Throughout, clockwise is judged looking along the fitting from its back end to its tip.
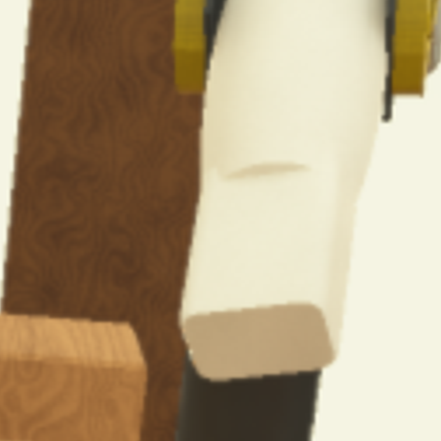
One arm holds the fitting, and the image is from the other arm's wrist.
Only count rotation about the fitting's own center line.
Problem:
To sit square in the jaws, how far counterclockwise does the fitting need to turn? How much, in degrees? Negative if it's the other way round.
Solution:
12
